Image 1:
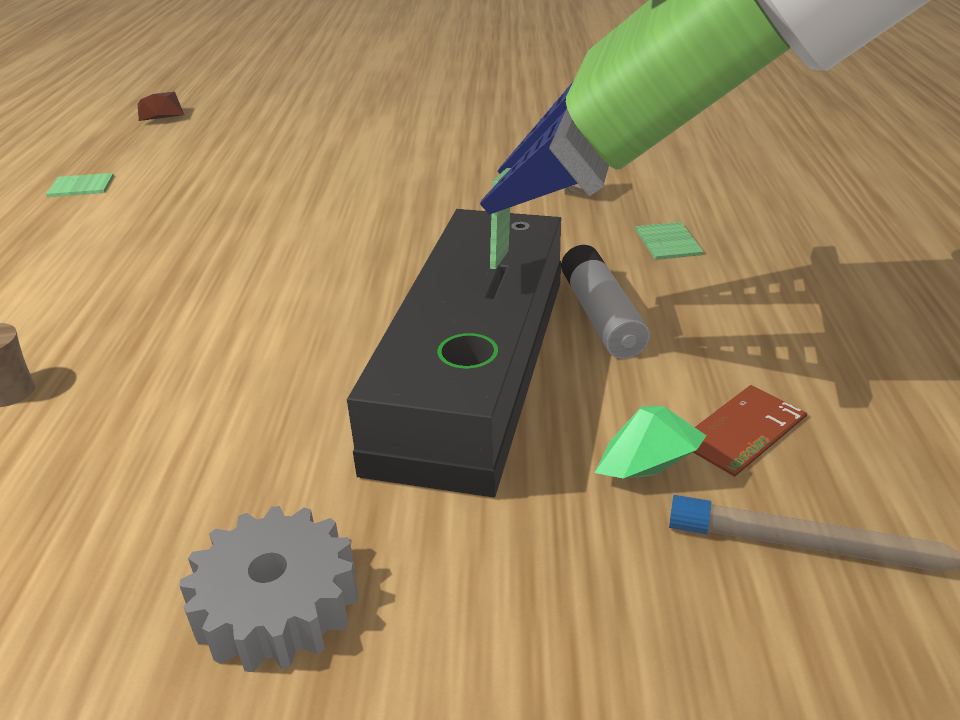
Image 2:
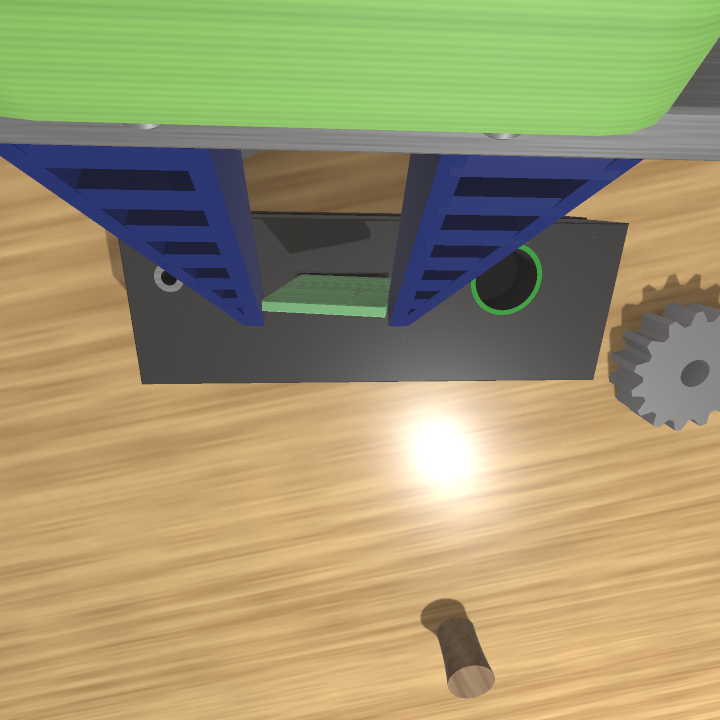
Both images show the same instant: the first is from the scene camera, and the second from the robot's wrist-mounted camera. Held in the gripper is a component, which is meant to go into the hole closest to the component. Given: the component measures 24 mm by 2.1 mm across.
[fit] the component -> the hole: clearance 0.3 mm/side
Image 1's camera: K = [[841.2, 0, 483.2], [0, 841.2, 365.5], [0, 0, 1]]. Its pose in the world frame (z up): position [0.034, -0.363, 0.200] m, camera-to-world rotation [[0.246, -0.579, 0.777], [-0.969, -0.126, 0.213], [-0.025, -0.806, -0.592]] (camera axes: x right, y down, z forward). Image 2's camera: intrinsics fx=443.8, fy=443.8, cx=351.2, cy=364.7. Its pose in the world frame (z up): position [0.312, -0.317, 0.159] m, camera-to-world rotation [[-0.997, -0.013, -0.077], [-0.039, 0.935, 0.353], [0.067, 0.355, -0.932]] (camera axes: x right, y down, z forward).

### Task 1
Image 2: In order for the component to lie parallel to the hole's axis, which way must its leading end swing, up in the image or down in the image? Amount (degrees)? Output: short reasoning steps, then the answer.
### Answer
Leading end at (347, 280)
30 mm back along its center line: (324, 306)
If it were straight, that would be at (356, 307)
The difference has a component of 0.9 px up in the image
At about 5.07 px/mm, that's 0.9 / 5.07 = 0.2 mm
Its tail end leans asin(0.2 / 30) = 0° that way
Answer: 0°
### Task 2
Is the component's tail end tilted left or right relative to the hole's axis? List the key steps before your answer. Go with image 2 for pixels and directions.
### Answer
Leading end at (347, 280)
30 mm back along its center line: (324, 306)
If it were straight, that would be at (356, 307)
The difference has a component of 32.4 px left
At about 5.16 px/mm, that's 32.4 / 5.16 = 6.3 mm
Its tail end leans asin(6.3 / 30) = 12° that way, so its leading end points right
Answer: left
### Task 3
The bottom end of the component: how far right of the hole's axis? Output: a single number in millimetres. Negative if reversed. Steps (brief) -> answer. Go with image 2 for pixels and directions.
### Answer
Leading end at (347, 280), hole at (342, 278)
Gap along the axis ≈ 10.0 mm
Pushed straight in, it lands at (345, 273)
Its miss has a component of 3.4 px right
Scale that way ≈ 3.6 px/mm
Offset = 3.4 / 3.6 = 0.9 mm
Answer: 0.9
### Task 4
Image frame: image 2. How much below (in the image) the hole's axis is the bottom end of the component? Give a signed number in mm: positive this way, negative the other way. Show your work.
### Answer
Leading end at (347, 280), hole at (342, 278)
Gap along the axis ≈ 10.0 mm
Pushed straight in, it lands at (345, 273)
Its miss has a component of 4.6 px up in the image
Scale that way ≈ 3.62 px/mm
Offset = 4.6 / 3.62 = 1.3 mm
Answer: -1.3
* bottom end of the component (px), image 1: (499, 259)
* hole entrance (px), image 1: (497, 281)
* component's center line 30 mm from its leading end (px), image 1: (502, 179)
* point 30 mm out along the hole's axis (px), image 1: (495, 209)
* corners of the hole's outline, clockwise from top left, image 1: (500, 265), (507, 265), (493, 298), (486, 297)
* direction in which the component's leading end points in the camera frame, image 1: [-0.03, 0.91, 0.42]
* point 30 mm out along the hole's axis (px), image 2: (348, 302)
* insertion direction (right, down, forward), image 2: [-0.07, -0.36, 0.93]
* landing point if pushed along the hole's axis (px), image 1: (499, 282)
